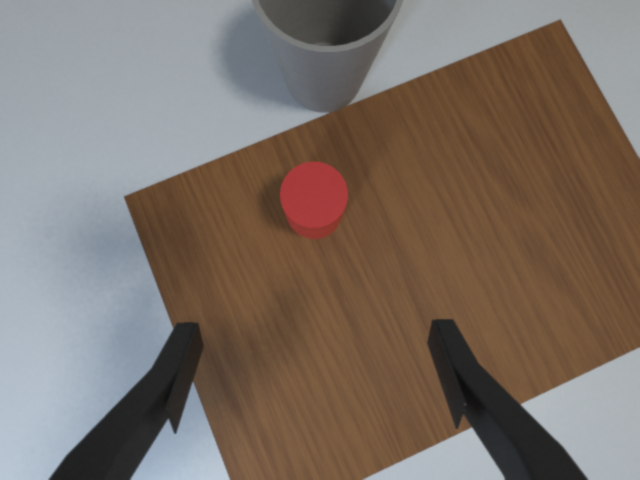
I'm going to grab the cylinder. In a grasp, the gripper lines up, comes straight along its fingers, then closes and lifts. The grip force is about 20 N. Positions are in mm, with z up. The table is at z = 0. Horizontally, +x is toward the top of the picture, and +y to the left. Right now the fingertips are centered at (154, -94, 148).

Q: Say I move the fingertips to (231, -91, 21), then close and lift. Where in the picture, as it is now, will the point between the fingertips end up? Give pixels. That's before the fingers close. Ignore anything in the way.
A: (310, 203)

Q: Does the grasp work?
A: Yes
